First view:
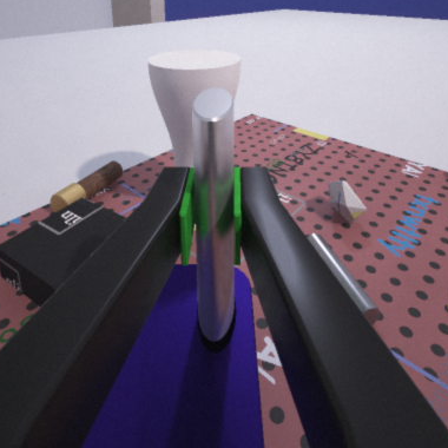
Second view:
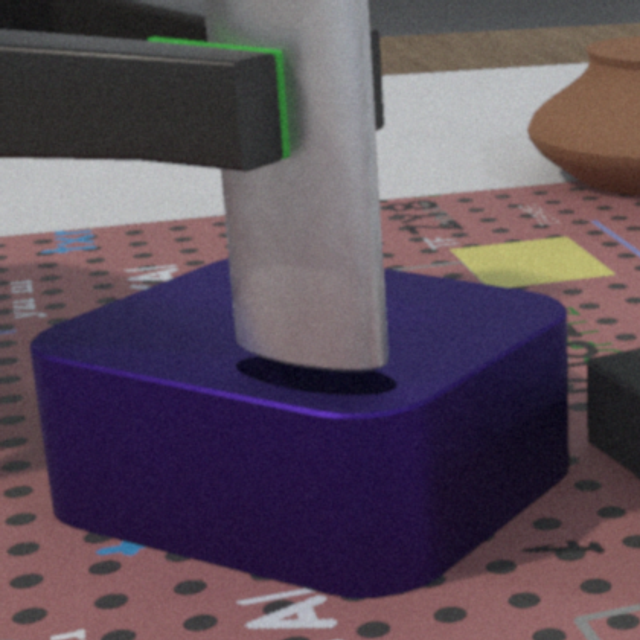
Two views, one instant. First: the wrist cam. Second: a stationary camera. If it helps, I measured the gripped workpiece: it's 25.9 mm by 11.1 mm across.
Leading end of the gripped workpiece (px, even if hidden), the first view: (216, 302)
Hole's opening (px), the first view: (216, 310)
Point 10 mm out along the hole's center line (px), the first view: (216, 283)
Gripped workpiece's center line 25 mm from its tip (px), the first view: (215, 233)
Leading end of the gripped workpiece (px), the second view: (311, 353)
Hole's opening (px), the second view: (315, 374)
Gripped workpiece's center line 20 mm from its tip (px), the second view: (301, 218)
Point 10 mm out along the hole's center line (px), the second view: (310, 309)
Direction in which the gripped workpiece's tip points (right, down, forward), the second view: [0.00, 0.94, 0.35]
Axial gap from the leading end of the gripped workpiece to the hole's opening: 3 mm
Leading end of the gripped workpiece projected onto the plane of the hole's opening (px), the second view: (313, 374)
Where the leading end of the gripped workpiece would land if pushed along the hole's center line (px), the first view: (216, 311)

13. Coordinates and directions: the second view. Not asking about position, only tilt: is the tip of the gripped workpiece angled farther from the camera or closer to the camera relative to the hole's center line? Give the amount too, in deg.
0 degrees

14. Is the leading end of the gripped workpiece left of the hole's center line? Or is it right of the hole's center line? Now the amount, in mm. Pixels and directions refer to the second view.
0 mm

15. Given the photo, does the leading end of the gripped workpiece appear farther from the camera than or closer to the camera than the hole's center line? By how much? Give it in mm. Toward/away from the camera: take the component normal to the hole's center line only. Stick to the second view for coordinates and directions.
0 mm

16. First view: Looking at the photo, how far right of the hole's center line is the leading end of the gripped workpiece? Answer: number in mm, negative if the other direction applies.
0

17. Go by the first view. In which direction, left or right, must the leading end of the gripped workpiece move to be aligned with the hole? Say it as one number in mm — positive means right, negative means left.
0
